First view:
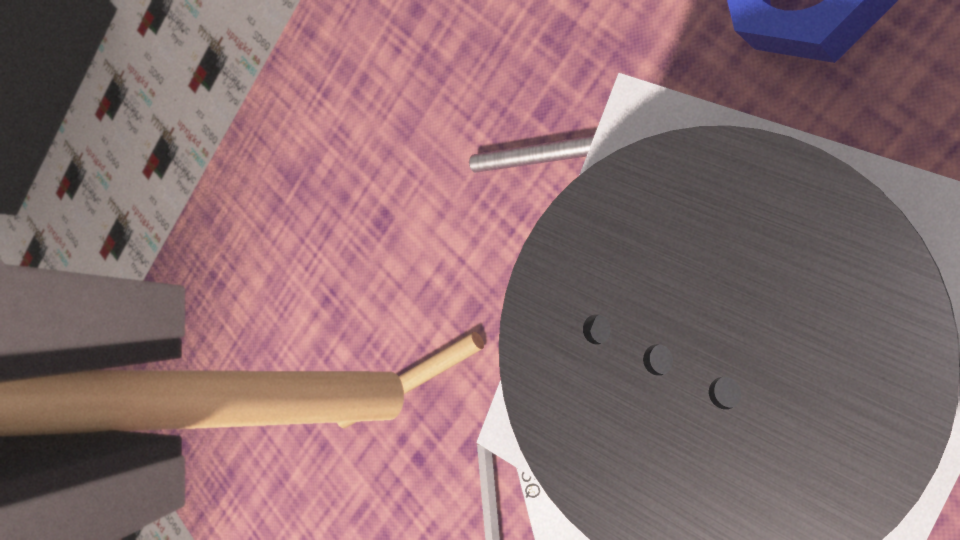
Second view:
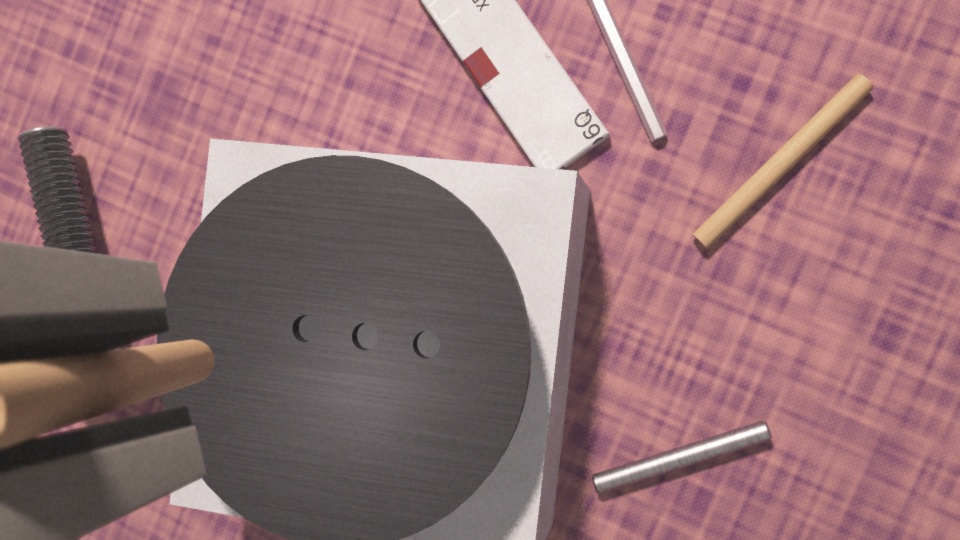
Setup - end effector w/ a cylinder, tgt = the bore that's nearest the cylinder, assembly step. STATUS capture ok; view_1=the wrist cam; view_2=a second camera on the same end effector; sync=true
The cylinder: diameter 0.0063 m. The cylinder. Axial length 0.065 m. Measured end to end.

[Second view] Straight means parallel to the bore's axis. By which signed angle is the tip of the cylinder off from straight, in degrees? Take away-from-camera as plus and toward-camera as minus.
+16°
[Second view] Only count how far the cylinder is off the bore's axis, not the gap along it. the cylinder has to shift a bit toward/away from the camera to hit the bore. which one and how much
away, 4.0 mm
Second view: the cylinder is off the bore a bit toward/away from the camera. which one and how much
toward, 4.0 mm
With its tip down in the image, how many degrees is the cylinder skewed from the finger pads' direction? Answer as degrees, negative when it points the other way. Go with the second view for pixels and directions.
-5
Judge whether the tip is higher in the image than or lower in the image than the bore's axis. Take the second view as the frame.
higher
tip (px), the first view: (389, 395)
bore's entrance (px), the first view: (657, 359)
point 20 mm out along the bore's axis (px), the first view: (621, 365)
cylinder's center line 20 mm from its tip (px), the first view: (250, 398)
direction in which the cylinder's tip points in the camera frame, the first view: [0.73, 0.08, 0.67]
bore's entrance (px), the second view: (364, 336)
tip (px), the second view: (192, 361)
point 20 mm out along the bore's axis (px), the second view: (335, 341)
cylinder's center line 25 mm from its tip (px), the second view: (137, 374)
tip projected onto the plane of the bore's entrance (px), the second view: (379, 331)
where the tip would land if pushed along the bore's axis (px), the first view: (640, 359)
